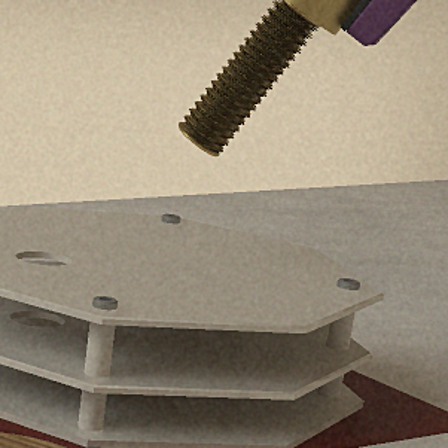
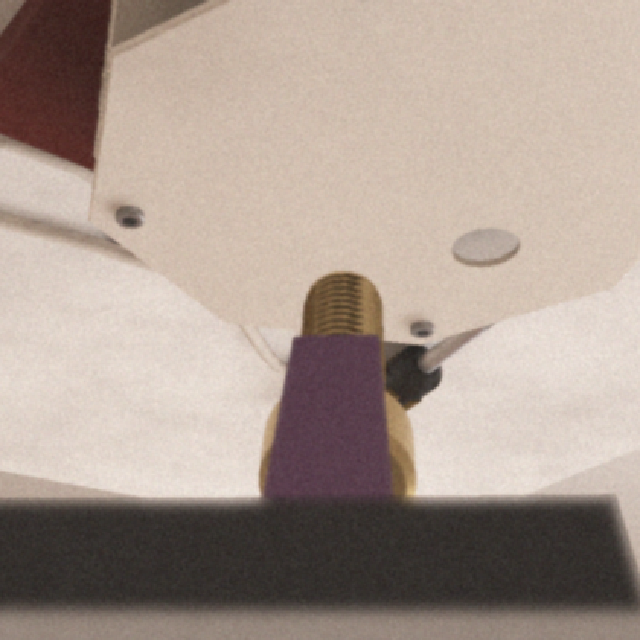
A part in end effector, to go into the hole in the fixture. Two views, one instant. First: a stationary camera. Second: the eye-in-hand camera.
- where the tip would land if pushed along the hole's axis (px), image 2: (338, 165)
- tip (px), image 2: (343, 304)

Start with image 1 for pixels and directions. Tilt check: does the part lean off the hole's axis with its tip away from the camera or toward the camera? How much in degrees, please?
away, 6°

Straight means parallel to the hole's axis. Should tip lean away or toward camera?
toward
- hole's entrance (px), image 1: (43, 258)

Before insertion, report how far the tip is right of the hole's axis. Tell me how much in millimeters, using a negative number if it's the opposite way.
31
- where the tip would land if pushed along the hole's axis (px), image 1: (182, 254)
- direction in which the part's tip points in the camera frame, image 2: [0.05, -0.52, 0.85]
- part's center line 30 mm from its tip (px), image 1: (284, 30)

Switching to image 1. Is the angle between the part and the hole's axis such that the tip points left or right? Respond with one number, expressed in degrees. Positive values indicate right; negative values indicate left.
-30

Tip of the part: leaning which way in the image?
Left
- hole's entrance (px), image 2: (485, 248)
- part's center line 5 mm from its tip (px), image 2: (342, 320)
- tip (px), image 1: (197, 141)
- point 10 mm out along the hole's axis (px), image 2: (490, 295)

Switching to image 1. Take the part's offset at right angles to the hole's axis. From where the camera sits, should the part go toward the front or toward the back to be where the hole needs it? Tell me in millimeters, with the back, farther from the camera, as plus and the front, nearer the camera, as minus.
-19 mm
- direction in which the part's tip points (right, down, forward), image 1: [-0.57, 0.72, 0.39]
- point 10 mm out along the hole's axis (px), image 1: (48, 213)

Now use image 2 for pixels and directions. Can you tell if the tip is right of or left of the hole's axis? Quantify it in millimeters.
left, 24 mm
